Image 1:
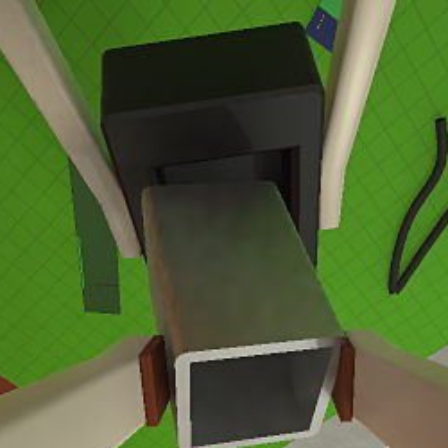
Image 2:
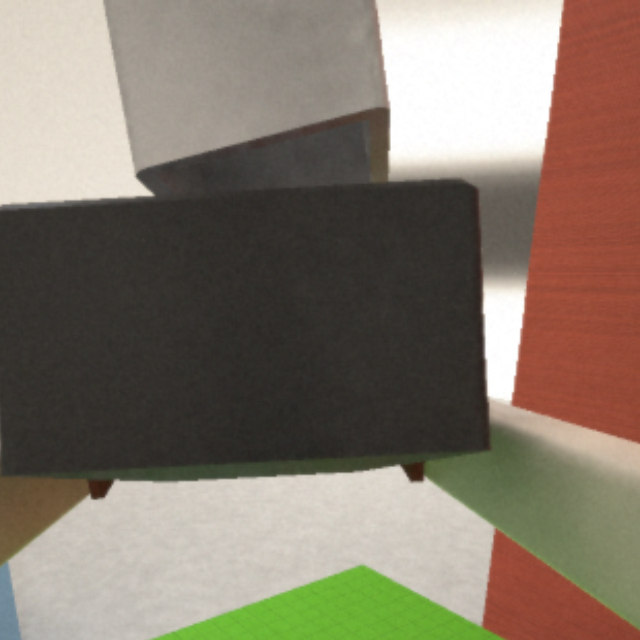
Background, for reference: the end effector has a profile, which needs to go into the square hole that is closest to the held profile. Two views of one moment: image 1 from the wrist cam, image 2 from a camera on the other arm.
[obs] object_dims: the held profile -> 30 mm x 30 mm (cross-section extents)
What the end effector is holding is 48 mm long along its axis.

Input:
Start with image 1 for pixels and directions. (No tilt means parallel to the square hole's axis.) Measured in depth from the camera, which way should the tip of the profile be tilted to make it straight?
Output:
Toward the camera

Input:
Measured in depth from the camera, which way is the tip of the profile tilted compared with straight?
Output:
Away from the camera

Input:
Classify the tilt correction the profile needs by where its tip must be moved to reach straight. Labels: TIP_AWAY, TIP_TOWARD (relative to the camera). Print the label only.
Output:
TIP_TOWARD

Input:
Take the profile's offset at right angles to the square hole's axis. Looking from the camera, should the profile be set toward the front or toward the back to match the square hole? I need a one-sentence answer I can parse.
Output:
It should be set toward the back.

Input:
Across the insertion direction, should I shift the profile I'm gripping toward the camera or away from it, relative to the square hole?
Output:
I should shift it away from the camera.

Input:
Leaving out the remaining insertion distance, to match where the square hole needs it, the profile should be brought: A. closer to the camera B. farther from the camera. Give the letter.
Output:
B

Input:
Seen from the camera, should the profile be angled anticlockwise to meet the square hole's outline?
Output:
Yes

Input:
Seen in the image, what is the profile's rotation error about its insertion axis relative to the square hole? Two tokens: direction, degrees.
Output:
clockwise 10

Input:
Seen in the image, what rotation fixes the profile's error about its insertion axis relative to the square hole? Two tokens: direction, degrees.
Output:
anticlockwise 10

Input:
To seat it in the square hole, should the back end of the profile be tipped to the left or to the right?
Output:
left

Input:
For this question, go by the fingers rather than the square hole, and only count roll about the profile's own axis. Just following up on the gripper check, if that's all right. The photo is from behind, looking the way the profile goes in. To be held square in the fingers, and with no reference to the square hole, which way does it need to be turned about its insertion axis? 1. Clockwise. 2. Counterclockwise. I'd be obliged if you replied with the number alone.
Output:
2

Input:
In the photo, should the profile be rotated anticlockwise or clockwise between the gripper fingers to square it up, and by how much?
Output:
It should be rotated 7° anticlockwise between the fingers.

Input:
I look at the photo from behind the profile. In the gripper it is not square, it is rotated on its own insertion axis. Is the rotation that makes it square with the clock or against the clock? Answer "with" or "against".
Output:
against

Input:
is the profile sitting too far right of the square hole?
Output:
no

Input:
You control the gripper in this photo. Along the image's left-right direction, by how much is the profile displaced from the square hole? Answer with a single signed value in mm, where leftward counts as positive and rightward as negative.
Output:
+6 mm
